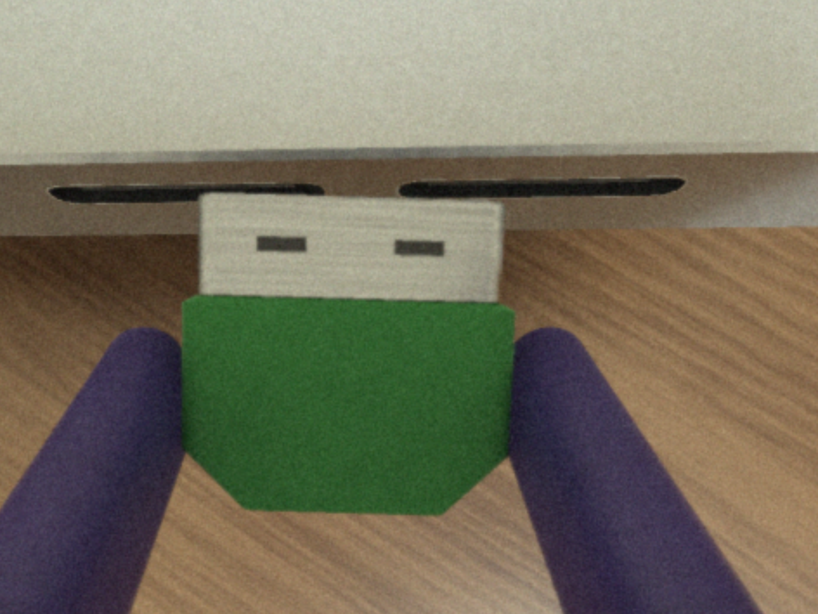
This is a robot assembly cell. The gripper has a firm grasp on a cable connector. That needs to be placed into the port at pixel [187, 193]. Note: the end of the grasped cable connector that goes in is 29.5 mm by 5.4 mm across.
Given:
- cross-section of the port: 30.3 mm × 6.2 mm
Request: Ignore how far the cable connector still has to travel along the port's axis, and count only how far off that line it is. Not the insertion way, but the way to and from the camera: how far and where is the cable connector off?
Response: 12.1 mm too close to the camera
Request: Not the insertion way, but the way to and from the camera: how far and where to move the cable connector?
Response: 12.1 mm farther from the camera
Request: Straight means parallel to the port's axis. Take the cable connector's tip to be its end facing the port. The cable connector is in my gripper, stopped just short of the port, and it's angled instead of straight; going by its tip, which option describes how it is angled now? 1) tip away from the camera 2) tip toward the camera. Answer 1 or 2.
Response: 2
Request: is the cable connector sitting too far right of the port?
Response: yes
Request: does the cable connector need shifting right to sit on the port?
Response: no
